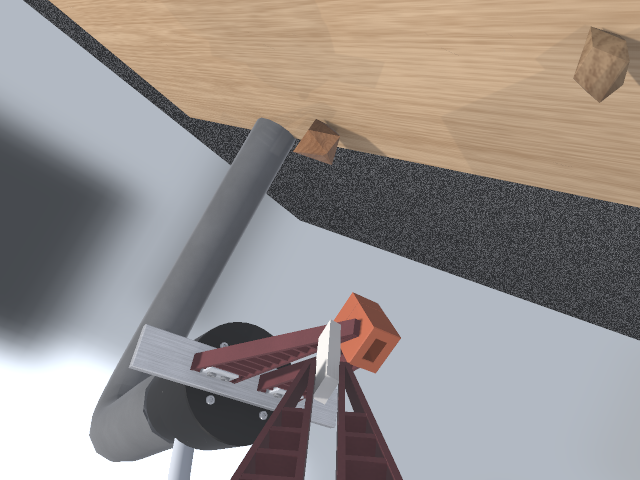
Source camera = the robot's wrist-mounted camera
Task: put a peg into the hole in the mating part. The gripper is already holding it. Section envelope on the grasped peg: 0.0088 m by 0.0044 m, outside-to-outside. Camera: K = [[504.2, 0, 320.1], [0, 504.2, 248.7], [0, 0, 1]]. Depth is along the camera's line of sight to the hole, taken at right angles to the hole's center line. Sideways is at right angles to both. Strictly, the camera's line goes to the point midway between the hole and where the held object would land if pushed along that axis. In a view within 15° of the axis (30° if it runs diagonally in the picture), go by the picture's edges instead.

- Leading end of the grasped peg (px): [329, 331]
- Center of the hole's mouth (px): [374, 351]
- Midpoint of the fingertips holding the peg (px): [327, 370]
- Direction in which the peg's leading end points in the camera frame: [0.05, -0.26, 0.97]
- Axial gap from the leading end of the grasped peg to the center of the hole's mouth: 1.9 mm
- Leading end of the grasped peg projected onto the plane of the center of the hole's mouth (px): [328, 328]

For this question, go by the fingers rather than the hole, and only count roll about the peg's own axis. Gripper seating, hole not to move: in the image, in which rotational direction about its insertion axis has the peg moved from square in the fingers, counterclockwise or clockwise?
Clockwise

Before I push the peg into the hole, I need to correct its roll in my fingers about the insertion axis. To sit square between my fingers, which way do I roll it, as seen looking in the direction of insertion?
Counterclockwise

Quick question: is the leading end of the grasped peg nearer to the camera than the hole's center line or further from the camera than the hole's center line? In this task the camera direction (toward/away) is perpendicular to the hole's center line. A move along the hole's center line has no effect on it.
Nearer

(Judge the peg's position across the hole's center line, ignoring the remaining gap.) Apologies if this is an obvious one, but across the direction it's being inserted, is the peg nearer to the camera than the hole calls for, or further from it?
nearer

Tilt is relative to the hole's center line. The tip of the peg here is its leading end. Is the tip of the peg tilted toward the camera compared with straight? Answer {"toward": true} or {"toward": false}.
{"toward": false}

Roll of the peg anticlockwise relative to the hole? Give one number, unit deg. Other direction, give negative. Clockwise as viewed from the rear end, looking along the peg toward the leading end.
1

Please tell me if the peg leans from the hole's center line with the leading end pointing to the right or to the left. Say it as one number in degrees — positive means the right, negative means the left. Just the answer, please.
11

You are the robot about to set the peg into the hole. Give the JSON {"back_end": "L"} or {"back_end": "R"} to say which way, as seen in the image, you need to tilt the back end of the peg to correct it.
{"back_end": "R"}
